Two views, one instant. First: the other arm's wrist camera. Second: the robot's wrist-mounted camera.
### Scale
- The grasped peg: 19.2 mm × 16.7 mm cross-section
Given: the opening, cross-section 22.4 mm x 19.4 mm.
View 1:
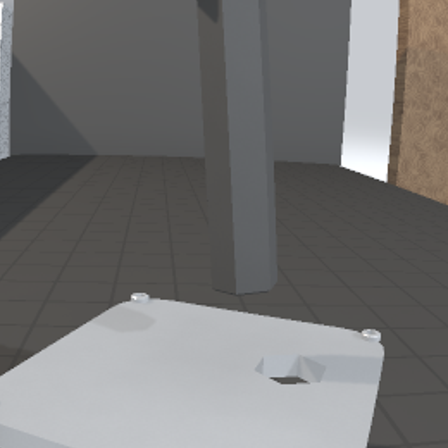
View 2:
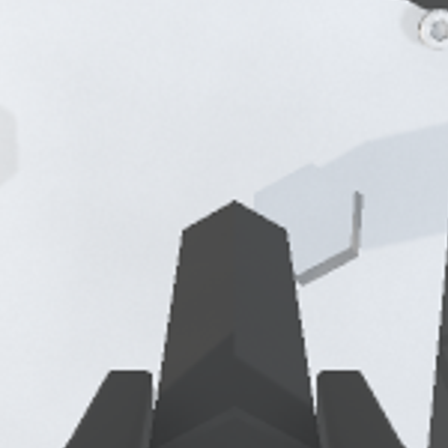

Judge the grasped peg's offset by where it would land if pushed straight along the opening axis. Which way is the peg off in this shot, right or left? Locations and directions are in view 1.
It's off to the left.
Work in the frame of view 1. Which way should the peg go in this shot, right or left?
It should go right.
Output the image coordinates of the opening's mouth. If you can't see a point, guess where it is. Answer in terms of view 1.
(291, 368)
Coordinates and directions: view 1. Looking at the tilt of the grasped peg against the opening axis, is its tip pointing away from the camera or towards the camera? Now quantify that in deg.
1° towards
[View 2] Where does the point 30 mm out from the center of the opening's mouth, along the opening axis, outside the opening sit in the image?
(336, 268)
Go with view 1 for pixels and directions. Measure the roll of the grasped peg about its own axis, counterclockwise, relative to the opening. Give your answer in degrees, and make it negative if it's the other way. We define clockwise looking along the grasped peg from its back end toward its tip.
+2
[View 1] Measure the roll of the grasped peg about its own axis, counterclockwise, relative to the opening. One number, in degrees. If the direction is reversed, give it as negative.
+2
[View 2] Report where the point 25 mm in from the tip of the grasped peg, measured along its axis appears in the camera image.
(234, 301)
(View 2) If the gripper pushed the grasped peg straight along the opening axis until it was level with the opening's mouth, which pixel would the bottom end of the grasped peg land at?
(221, 226)
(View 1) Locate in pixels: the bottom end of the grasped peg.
(245, 286)
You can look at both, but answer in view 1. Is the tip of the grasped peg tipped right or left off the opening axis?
right
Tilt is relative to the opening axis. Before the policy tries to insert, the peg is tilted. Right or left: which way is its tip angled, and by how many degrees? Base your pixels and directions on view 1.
Right, 6 degrees
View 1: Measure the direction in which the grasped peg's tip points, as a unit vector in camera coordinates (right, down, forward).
[0.05, 0.97, 0.25]
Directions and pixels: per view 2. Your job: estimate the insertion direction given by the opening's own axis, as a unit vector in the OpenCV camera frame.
[-0.10, -0.35, 0.93]
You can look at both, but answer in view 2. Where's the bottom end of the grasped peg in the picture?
(234, 258)
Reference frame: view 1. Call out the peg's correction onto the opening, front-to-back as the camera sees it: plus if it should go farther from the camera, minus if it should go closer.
-3.0 mm
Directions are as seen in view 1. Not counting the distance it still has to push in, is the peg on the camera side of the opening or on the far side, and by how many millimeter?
On the far side, 3.0 mm.
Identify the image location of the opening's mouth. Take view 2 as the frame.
(307, 225)
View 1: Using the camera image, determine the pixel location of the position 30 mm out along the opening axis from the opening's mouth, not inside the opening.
(300, 269)
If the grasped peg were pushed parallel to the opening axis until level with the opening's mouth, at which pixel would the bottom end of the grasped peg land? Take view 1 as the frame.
(240, 360)
